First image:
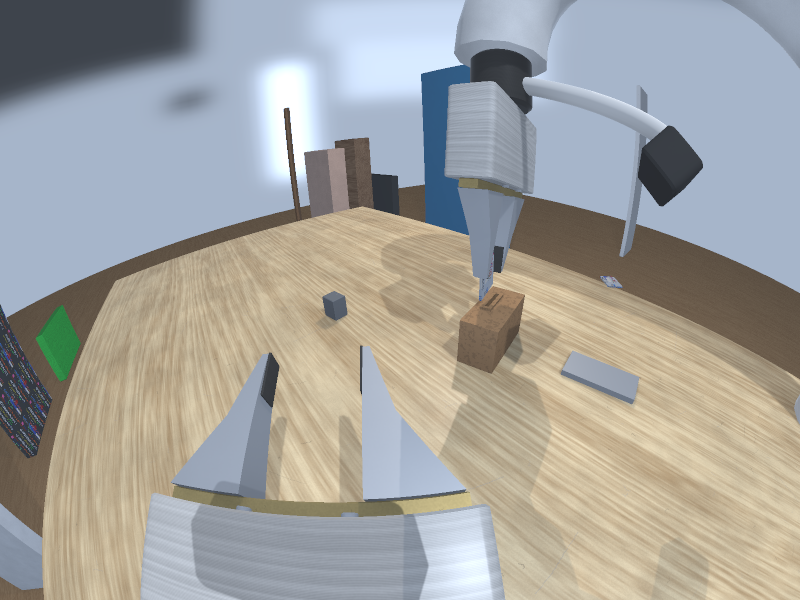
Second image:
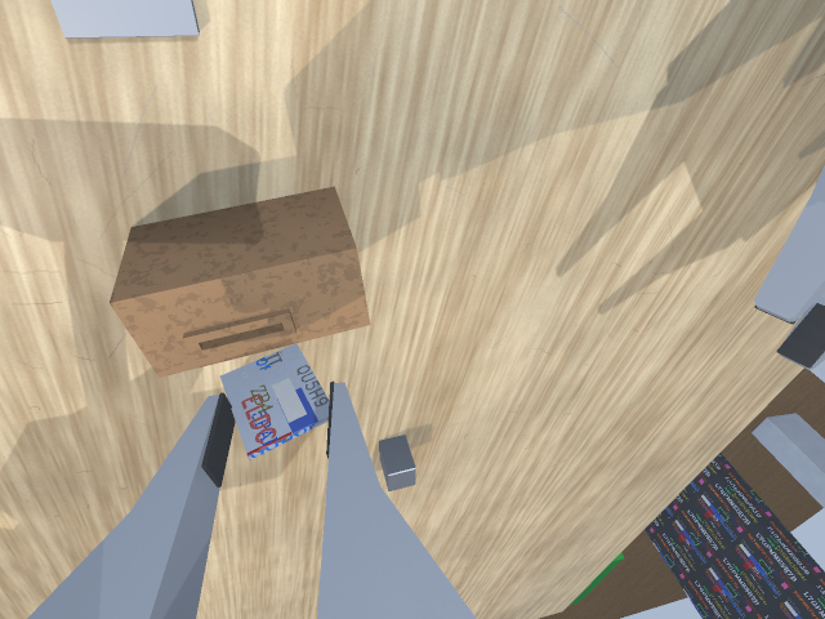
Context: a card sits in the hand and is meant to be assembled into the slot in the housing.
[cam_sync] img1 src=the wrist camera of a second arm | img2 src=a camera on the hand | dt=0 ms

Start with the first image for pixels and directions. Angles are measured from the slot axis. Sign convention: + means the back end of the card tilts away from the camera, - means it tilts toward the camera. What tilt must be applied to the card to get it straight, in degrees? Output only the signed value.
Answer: +14
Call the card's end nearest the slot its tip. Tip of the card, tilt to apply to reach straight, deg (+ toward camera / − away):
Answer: 14°
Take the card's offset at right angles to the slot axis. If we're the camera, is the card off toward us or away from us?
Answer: toward us
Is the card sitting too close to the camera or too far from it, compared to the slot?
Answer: Too close
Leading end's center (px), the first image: [486, 292]
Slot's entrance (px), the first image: [492, 299]
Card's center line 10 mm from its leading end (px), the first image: [486, 282]
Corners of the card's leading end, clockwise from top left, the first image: [490, 283], [492, 284], [481, 301], [479, 300]
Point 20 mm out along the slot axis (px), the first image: [494, 278]
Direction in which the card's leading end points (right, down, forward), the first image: [0.15, 0.74, 0.66]
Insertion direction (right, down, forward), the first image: [0.04, 0.87, 0.48]
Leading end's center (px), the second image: [260, 361]
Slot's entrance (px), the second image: [242, 336]
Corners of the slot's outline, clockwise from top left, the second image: [198, 343], [281, 322], [284, 330], [202, 350]
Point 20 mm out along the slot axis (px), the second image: [243, 385]
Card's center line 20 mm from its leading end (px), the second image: [280, 404]
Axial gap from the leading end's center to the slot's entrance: 7.5 mm
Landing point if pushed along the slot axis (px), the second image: [259, 344]
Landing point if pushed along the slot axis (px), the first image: [485, 300]
